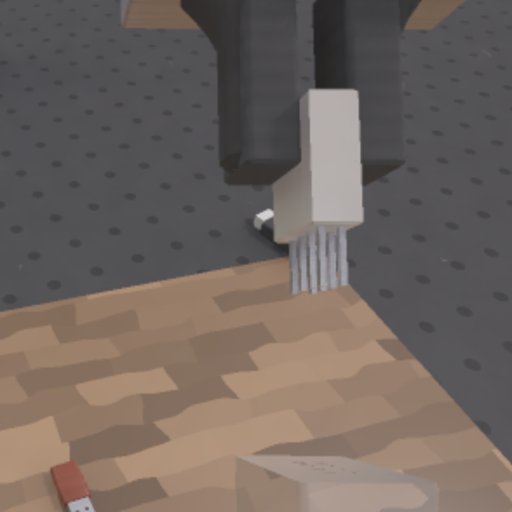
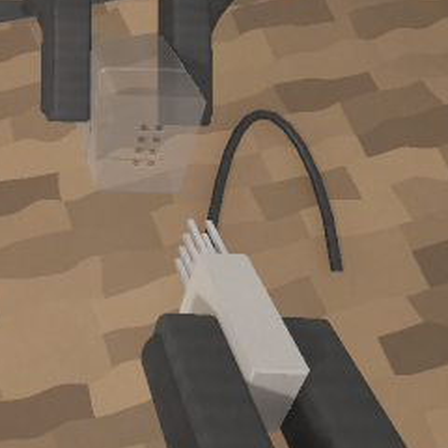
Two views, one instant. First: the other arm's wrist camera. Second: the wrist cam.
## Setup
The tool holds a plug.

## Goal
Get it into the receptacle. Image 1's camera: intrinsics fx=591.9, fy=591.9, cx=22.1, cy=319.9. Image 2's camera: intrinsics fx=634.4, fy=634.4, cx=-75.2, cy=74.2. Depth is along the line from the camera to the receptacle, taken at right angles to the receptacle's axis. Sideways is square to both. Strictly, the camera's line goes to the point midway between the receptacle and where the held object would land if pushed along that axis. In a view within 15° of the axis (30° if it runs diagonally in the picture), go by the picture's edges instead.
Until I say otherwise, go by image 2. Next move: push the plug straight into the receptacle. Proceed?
Yes. It's lined up and straight, so guide it straight in.

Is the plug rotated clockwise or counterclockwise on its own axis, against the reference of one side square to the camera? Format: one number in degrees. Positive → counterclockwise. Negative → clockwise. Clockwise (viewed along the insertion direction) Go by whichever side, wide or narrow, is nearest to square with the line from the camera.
-30
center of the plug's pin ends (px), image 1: (317, 289)
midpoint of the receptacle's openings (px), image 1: (323, 467)
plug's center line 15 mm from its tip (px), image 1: (313, 176)
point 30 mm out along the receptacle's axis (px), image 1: (315, 233)
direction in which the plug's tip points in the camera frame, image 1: [-0.01, 1.00, -0.08]
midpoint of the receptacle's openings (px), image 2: (148, 146)
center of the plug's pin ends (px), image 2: (192, 241)
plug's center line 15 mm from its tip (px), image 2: (233, 331)
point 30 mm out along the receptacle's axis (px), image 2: (211, 282)
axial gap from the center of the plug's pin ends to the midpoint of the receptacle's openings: 23 mm
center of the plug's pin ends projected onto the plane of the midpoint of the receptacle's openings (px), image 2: (148, 146)
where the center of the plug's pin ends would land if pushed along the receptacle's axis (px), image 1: (323, 467)
